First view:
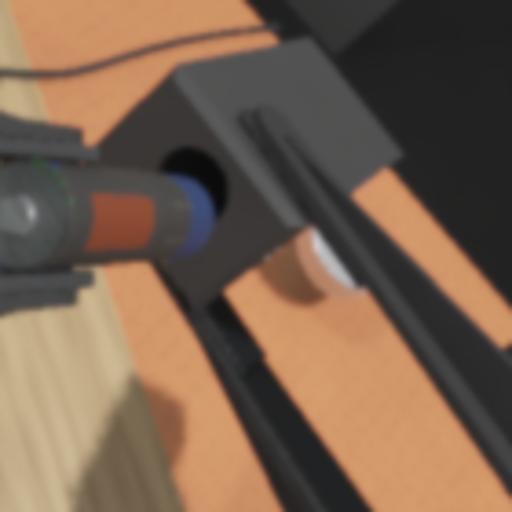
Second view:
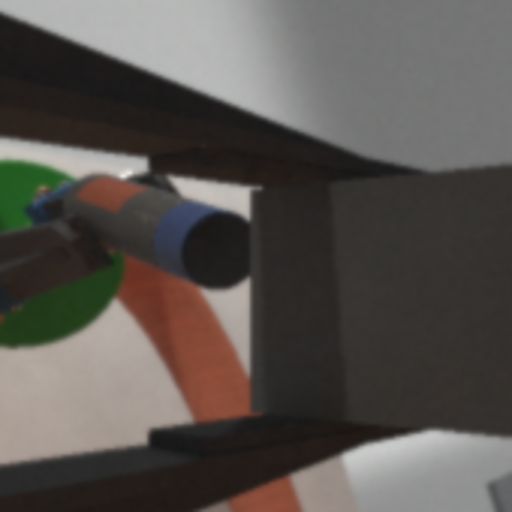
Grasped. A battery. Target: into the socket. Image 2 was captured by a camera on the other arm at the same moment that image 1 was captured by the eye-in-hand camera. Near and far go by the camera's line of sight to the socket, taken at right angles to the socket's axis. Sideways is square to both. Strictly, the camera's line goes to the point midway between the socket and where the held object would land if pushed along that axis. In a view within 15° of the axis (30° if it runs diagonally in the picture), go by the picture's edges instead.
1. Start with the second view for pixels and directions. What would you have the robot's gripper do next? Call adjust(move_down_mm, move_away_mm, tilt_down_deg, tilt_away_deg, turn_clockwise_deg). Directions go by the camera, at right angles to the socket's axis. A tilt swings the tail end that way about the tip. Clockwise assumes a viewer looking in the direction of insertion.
adjust(6.7, 4.8, 13, -9, 0)
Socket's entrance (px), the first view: (190, 187)
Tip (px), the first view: (175, 217)
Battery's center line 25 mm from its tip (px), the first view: (110, 216)
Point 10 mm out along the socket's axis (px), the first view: (167, 199)
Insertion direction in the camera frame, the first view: [0.38, -0.20, 0.90]
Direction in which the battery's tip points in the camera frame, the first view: [0.29, 0.04, 0.96]
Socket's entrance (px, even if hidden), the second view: (342, 288)
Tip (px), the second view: (223, 251)
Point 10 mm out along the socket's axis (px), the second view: (299, 288)
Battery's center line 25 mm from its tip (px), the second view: (155, 227)
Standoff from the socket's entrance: 22.8 mm
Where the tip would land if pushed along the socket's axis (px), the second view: (318, 247)
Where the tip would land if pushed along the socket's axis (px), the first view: (229, 189)
